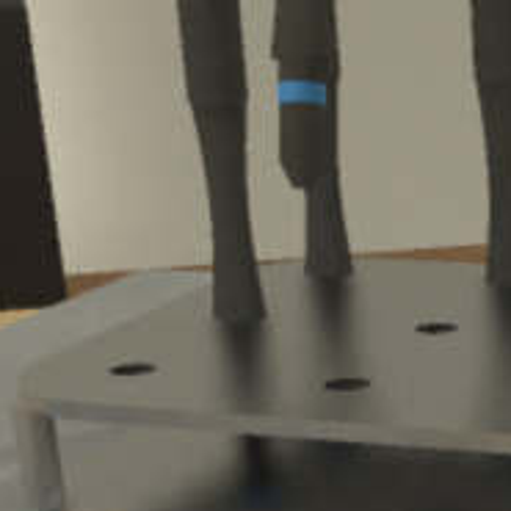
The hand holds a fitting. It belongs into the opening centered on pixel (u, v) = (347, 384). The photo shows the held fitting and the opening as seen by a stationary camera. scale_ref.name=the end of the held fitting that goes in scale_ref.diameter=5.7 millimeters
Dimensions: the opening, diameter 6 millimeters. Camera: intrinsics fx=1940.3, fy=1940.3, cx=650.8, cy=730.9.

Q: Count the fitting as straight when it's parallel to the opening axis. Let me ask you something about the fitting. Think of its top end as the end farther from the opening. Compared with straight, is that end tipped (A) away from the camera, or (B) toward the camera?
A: A

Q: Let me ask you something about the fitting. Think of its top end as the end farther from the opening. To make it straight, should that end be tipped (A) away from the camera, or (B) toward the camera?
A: B

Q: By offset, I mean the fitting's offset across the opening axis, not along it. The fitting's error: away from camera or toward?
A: Away from the camera.

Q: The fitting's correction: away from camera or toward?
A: Toward the camera.

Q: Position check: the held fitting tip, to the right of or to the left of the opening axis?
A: Left

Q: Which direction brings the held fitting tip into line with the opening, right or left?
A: Right

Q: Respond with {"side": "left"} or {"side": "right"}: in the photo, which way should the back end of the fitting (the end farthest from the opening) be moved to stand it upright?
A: {"side": "left"}

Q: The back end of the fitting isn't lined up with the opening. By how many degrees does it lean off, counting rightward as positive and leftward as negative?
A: +4.3°

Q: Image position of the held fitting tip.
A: [303, 188]

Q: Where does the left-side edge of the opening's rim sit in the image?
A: [322, 385]

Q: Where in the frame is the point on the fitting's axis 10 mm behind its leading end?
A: [302, 103]

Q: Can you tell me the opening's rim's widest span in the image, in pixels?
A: 49

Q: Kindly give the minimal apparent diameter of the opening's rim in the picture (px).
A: 13

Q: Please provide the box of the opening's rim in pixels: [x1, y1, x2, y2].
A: [322, 377, 371, 390]

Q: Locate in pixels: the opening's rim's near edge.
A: [347, 390]

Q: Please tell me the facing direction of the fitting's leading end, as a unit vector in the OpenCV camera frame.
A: [-0.02, 0.98, 0.19]

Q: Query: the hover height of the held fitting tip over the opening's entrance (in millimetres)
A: 21.7

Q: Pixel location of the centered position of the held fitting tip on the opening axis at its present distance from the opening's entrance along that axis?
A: [332, 203]

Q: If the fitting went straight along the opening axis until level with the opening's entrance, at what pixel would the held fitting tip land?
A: [318, 363]
